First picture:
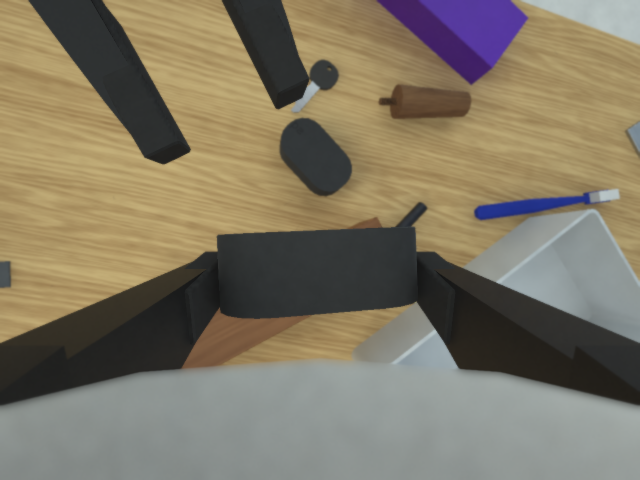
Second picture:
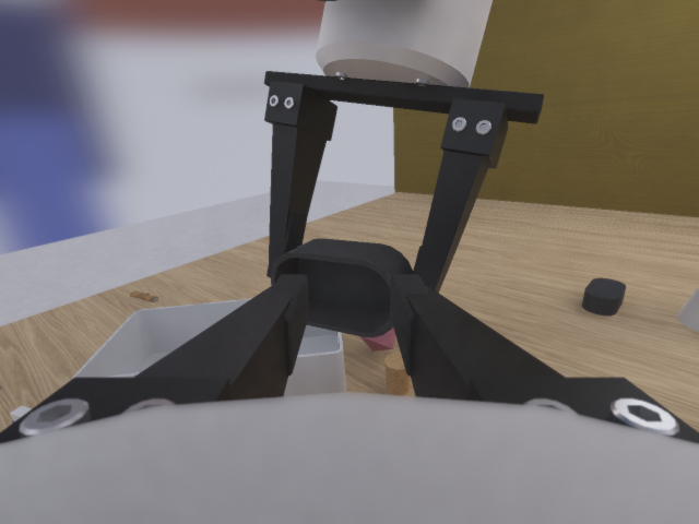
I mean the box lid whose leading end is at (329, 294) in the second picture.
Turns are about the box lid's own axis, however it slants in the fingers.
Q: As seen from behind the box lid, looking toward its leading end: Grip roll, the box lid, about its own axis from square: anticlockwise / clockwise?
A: Clockwise
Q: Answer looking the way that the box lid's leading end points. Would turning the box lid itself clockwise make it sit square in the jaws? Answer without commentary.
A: No
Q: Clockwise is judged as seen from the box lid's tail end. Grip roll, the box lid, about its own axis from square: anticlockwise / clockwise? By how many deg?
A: 10° clockwise
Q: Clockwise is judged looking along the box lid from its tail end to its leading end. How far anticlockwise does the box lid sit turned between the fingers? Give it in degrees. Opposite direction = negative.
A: -10
